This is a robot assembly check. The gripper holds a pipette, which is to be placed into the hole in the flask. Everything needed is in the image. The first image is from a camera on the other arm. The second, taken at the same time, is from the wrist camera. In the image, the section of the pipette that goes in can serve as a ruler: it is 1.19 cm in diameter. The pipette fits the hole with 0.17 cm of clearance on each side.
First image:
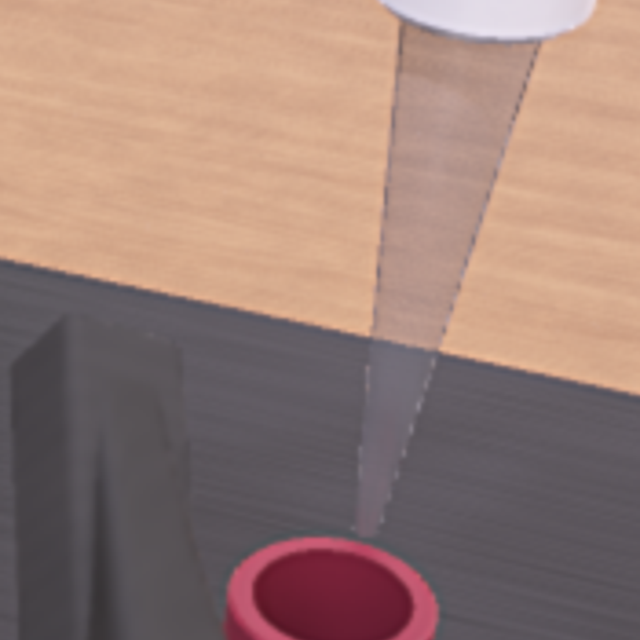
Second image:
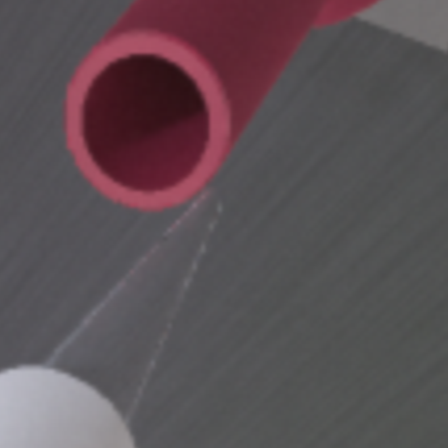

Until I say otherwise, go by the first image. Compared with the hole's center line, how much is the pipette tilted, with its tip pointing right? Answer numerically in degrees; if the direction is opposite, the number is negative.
-1
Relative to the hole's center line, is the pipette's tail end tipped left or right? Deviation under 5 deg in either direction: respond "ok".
ok
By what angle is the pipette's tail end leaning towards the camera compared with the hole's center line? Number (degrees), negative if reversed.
0
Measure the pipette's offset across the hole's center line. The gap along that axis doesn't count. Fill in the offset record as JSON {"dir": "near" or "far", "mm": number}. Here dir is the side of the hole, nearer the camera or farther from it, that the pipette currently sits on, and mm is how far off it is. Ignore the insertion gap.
{"dir": "far", "mm": 11}
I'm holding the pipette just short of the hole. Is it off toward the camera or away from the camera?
It's off away from the camera.
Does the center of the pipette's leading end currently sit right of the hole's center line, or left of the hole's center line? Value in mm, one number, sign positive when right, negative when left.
2
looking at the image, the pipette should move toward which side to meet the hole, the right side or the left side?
the left side
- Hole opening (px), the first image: [332, 597]
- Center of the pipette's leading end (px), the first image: [365, 530]
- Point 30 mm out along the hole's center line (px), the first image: [380, 316]
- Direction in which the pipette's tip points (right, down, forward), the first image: [-0.05, 0.74, 0.67]
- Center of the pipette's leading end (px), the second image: [214, 196]
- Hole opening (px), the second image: [144, 125]
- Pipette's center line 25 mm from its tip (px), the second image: [144, 303]
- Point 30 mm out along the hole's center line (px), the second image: [54, 245]
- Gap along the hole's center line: 0 mm
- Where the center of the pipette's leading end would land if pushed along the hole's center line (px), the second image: [215, 195]
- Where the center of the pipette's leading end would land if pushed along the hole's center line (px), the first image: [365, 532]
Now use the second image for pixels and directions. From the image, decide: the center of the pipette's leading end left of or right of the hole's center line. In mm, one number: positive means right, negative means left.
9
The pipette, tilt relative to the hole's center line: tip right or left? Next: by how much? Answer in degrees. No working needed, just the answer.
1 deg right
